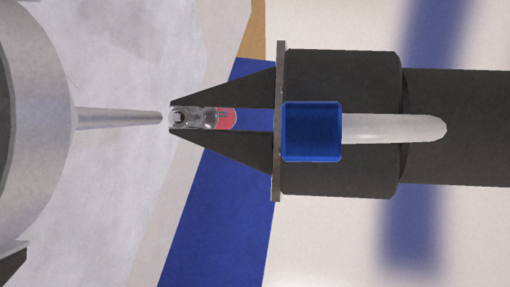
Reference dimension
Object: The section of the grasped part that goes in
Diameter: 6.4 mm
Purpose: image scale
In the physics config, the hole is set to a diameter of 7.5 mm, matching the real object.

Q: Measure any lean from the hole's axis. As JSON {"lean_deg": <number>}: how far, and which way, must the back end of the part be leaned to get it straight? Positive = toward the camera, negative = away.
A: {"lean_deg": 6}
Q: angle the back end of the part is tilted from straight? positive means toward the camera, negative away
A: -6°
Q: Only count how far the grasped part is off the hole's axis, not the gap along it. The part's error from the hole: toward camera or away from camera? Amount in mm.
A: Toward camera, 12.9 mm.
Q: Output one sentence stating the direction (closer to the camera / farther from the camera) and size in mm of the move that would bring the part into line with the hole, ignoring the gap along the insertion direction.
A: Move it 12.9 mm farther from the camera.
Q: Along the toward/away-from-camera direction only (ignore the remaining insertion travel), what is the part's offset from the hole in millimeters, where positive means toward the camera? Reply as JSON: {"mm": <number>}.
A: {"mm": 12.9}
